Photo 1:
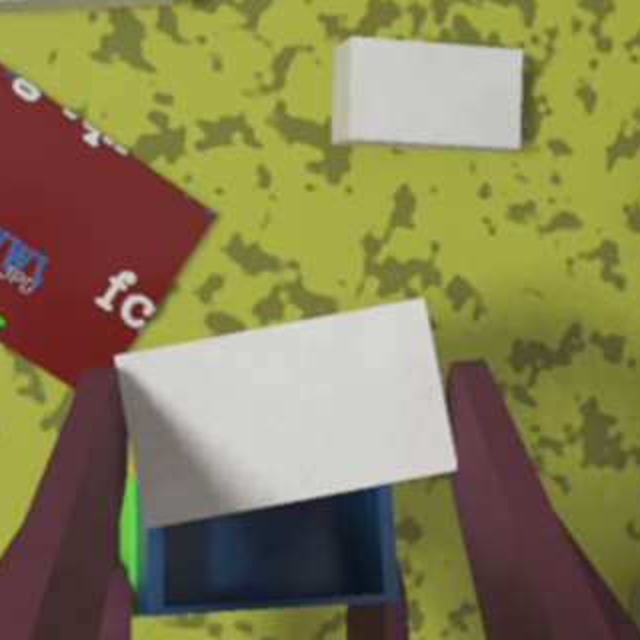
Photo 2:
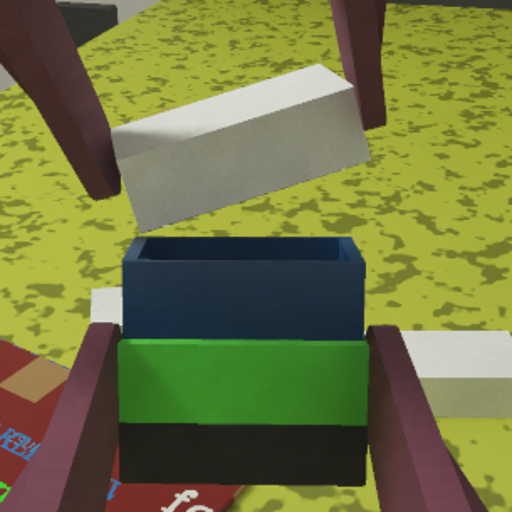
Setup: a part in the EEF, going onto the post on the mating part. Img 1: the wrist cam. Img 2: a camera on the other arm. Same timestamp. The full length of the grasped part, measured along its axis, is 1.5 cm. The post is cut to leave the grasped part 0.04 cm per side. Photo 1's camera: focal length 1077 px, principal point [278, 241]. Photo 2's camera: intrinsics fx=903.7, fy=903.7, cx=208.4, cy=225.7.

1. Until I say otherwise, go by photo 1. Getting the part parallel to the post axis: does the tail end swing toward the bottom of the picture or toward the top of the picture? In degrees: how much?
up, 12°

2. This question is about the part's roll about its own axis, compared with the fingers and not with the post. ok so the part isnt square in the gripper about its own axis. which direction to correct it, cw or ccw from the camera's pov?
cw

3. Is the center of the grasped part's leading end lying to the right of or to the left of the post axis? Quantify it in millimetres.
left, 1 mm

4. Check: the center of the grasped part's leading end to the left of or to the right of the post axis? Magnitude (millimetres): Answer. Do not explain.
left, 1 mm

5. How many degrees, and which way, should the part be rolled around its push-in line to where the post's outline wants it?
9° clockwise.

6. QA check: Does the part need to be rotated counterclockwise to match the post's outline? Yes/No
No

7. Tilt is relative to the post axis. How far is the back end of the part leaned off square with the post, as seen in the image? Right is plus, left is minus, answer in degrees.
-14°

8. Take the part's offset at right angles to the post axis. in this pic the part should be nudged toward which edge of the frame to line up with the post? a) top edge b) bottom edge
b

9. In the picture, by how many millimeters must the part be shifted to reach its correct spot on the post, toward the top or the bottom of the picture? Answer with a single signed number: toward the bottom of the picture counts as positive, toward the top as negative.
+20 mm
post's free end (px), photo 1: [274, 541]
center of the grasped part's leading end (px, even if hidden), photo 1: [285, 405]
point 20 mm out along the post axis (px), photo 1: [310, 539]
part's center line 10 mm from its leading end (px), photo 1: [285, 410]
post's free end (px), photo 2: [243, 248]
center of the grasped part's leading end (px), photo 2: [244, 179]
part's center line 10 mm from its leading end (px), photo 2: [231, 131]
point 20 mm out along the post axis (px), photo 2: [243, 134]
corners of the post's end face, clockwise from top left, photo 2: [135, 236], [351, 237], [366, 262], [121, 261]
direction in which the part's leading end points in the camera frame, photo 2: [0.27, 0.89, 0.36]
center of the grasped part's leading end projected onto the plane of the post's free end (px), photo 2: [244, 226]
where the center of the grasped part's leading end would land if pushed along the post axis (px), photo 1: [270, 412]
